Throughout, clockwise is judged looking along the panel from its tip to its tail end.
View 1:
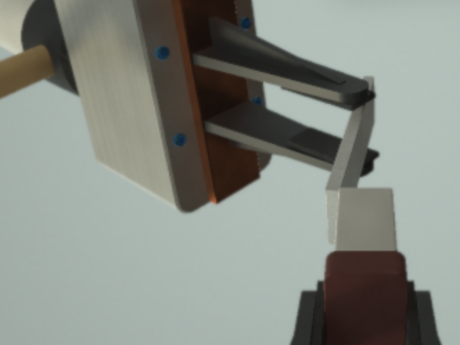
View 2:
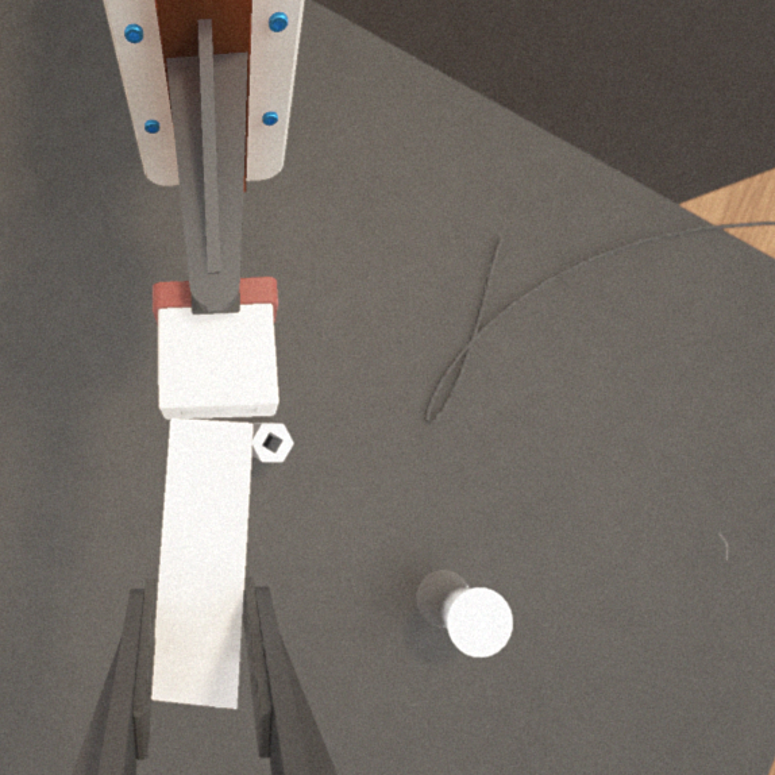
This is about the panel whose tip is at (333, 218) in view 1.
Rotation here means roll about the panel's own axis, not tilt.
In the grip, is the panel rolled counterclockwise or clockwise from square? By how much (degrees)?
4° clockwise
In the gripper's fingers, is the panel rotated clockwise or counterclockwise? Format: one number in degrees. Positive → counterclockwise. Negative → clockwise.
-4
